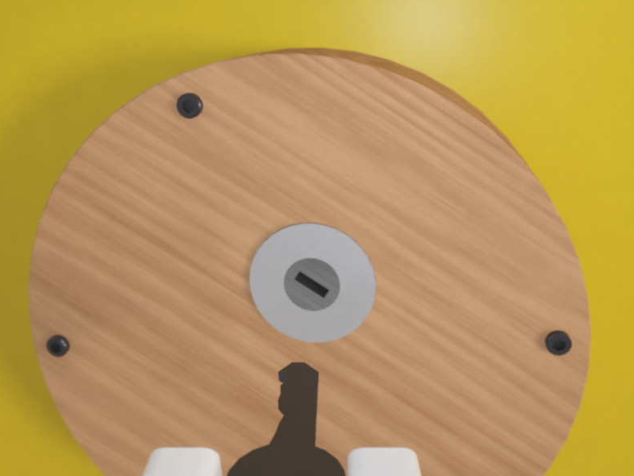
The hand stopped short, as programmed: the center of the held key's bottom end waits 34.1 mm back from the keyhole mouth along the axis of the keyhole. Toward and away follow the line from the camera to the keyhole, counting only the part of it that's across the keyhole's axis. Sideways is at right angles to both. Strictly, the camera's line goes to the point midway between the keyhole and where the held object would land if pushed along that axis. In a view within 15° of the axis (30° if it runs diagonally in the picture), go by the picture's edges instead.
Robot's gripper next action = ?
Tilt the held key's rear end 9° to the left, pivoting on its leading end. Twist it 32° clockwise, as seen from its rear end. Shift the held key 3.8 mm to the left and 0.7 mm nearer to the camera. Then guide it straight in.
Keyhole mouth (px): (311, 284)
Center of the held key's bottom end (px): (298, 366)
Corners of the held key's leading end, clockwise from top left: (291, 362), (304, 362), (304, 370), (292, 370)
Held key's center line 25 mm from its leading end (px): (288, 463)
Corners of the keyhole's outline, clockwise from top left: (299, 270), (329, 290), (323, 298), (294, 279)
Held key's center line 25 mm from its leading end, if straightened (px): (267, 451)
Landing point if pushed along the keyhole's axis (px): (325, 293)
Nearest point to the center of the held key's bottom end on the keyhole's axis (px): (281, 356)
